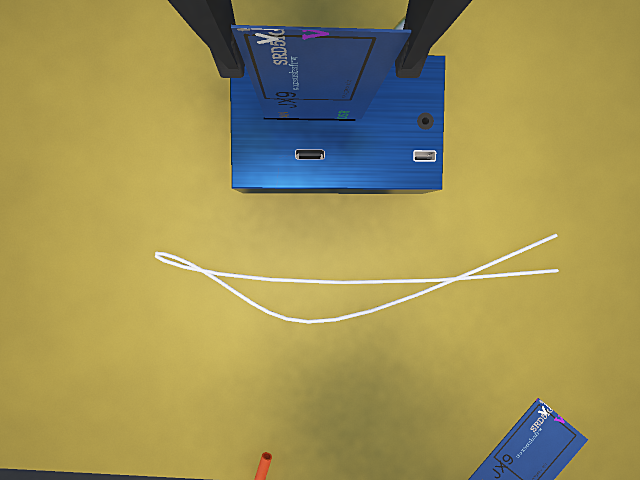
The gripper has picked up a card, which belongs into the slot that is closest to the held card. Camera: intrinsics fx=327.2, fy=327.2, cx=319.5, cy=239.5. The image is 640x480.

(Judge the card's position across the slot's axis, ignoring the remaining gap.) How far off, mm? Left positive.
-2.1 mm

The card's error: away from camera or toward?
Toward the camera.

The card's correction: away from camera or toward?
Away from the camera.
